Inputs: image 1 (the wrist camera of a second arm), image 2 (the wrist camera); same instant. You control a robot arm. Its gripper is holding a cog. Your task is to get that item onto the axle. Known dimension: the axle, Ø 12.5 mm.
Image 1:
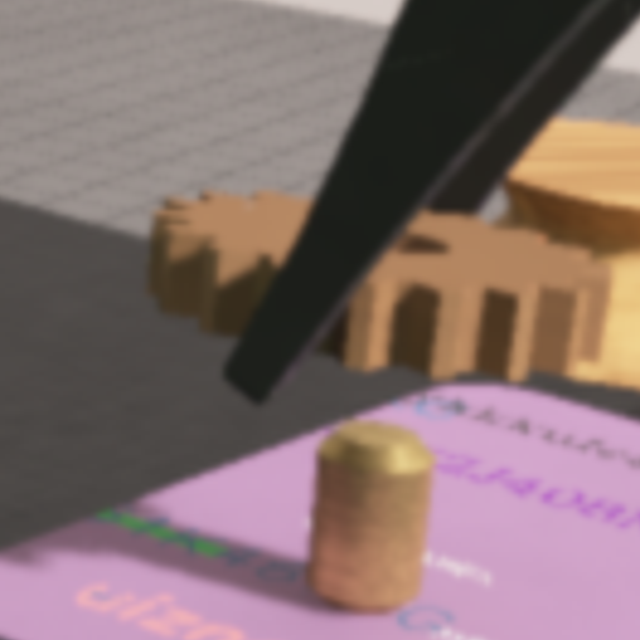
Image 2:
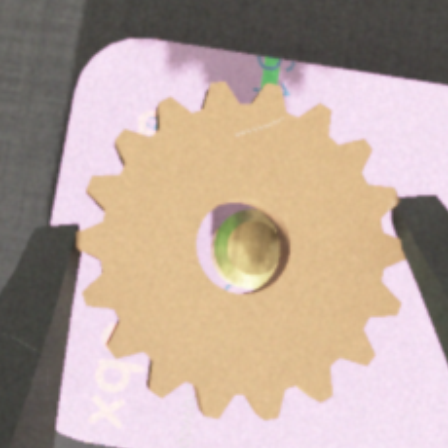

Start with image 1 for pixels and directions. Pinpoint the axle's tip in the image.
(378, 433)

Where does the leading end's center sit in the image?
(377, 319)

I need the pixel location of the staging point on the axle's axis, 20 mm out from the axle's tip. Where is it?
(396, 243)

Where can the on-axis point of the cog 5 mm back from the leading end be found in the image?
(383, 269)

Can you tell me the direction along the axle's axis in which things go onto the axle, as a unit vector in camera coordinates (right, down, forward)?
[-0.13, 0.89, 0.43]

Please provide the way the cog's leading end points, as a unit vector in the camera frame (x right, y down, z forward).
[-0.15, 0.92, 0.36]

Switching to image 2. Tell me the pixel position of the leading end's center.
(235, 247)

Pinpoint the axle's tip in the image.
(254, 248)

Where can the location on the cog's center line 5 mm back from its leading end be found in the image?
(240, 246)

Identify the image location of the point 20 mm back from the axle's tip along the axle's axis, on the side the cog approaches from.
(266, 244)

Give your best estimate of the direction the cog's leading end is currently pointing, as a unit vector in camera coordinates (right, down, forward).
[-0.06, 0.22, 0.97]

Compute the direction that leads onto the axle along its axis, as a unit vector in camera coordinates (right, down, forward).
[0.01, 0.21, 0.98]

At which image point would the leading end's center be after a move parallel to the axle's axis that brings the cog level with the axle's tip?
(230, 249)

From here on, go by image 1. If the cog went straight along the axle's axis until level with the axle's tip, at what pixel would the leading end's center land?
(365, 443)

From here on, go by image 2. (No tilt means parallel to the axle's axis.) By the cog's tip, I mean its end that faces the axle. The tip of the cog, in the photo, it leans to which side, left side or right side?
left

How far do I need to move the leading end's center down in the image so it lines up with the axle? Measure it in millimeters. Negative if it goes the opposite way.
-0.3

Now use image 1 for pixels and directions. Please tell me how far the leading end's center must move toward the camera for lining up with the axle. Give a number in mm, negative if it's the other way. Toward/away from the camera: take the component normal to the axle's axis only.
-3.6

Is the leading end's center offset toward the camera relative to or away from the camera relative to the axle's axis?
Toward
